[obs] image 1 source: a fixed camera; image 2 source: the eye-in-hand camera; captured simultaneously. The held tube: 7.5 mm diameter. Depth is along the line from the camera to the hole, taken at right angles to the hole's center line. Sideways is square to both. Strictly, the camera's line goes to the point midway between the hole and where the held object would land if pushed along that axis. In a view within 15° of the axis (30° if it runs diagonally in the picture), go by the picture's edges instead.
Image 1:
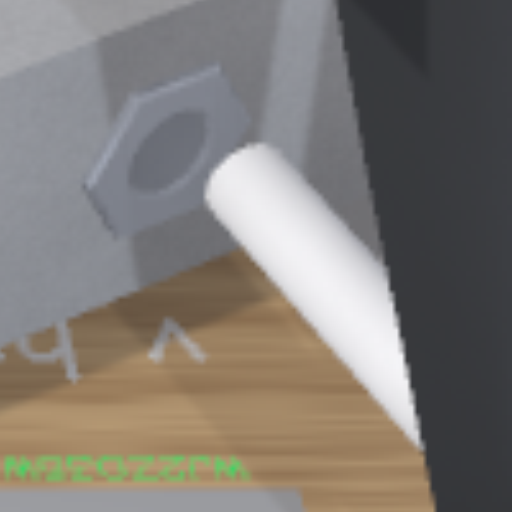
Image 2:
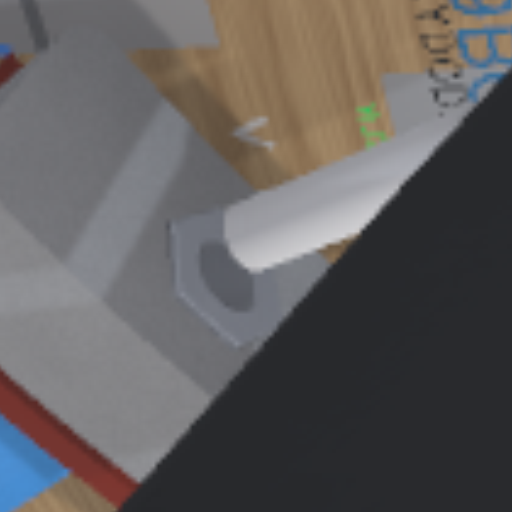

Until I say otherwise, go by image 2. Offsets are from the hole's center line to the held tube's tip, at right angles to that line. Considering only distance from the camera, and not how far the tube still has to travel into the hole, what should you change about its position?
Move it farther from the camera

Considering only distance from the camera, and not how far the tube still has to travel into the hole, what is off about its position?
It is too close to the camera

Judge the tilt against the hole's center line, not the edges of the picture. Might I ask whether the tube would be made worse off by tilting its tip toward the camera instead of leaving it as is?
Yes

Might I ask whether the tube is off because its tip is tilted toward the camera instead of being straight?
Yes

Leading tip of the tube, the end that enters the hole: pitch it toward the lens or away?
Away

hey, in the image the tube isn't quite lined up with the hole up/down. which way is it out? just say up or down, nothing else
up

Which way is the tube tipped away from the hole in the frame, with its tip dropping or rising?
rising

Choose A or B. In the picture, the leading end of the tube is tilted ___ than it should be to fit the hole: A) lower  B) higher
B
